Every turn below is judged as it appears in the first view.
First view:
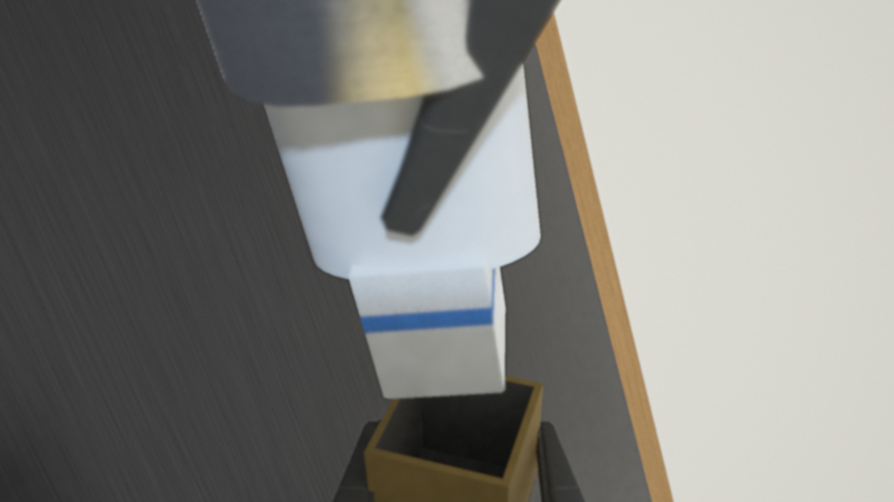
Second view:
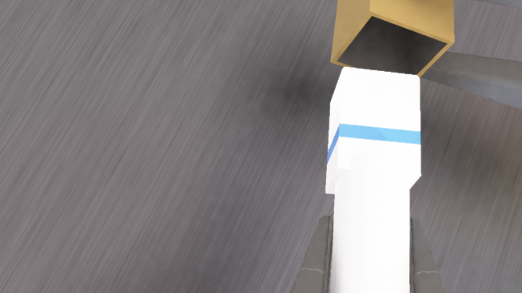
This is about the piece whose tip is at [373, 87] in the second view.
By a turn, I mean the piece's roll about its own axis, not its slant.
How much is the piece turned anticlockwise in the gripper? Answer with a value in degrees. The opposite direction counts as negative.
-11.1
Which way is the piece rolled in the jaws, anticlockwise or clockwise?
Clockwise
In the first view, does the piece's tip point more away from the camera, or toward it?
Away
